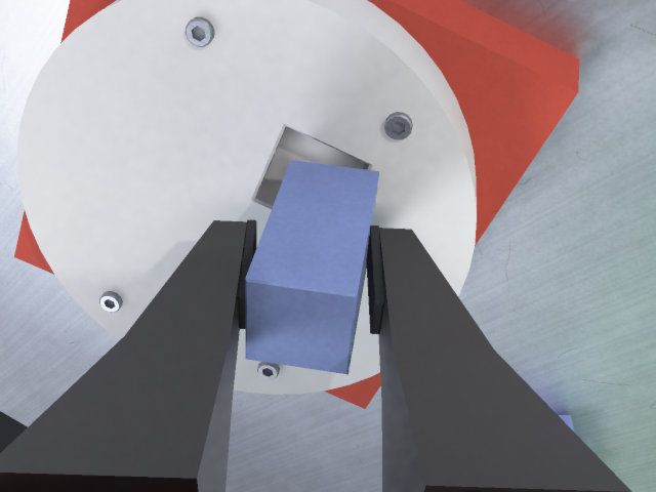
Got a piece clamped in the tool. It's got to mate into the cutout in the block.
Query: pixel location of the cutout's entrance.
(310,183)

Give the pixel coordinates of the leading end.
(332,202)

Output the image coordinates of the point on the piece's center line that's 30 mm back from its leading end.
(302,314)

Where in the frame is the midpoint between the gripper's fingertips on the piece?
(312,238)

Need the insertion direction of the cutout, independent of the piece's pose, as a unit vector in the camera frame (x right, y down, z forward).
[0.16, -0.53, 0.83]

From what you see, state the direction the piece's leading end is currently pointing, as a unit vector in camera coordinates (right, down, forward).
[0.15, -0.58, 0.80]

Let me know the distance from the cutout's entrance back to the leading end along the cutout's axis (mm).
2.1 mm

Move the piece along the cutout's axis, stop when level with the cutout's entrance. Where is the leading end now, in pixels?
(333,196)

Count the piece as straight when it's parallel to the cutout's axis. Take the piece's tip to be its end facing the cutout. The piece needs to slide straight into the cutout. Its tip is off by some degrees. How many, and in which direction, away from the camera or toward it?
3 degrees, toward the camera.

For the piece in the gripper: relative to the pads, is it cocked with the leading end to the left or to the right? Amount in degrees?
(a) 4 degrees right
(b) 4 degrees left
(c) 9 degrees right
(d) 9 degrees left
c

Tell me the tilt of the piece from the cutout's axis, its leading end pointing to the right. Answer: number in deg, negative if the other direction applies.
-2

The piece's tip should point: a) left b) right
b

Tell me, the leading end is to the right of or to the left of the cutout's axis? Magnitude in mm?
right, 4.8 mm

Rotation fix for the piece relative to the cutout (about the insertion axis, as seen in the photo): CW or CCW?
CW

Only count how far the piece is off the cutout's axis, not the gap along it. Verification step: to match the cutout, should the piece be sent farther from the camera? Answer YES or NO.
NO

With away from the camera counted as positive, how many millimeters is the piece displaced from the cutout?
1.0 mm

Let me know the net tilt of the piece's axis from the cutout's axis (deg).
3 degrees
